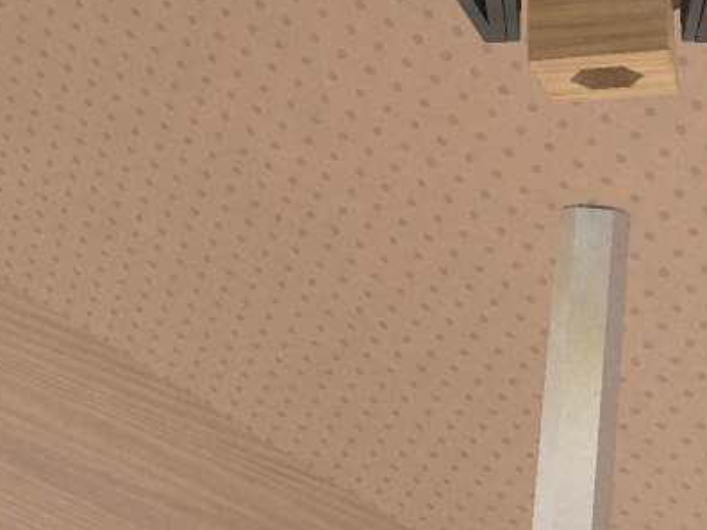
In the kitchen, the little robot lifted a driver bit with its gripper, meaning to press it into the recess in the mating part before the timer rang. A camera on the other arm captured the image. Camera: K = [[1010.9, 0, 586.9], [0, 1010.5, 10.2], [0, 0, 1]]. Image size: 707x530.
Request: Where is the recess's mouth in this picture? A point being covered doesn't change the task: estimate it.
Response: [606, 80]

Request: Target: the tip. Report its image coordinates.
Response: [595, 207]

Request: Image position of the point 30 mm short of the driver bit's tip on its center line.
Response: [577, 452]

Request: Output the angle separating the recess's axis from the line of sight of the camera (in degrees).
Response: 70°

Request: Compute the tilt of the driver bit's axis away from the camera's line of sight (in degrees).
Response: 84°

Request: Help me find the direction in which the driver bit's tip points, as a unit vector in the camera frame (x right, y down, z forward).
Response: [0.08, -0.95, 0.30]

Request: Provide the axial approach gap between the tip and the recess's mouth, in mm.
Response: 15.5 mm

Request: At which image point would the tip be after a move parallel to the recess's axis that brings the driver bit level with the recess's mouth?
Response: [592, 96]

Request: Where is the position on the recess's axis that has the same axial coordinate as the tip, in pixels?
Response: [611, 195]

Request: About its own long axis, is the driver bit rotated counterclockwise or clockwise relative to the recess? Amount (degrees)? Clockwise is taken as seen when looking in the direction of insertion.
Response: Clockwise, 9°

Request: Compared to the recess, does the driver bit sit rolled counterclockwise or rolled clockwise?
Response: Clockwise

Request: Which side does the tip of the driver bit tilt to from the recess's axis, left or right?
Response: Right

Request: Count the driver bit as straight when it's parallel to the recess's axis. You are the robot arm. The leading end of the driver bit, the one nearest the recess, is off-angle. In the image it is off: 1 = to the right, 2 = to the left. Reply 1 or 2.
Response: 1

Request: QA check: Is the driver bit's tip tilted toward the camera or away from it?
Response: The tip is tilted 6° toward the camera.

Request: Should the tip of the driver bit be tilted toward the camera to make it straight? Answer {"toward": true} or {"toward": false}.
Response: {"toward": false}

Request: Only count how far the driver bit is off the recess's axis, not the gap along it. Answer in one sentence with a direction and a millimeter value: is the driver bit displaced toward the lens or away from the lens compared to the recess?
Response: It is displaced 6.8 mm away from the lens.

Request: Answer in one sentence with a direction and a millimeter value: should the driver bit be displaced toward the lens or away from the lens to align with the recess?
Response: It should be displaced 6.8 mm toward the lens.
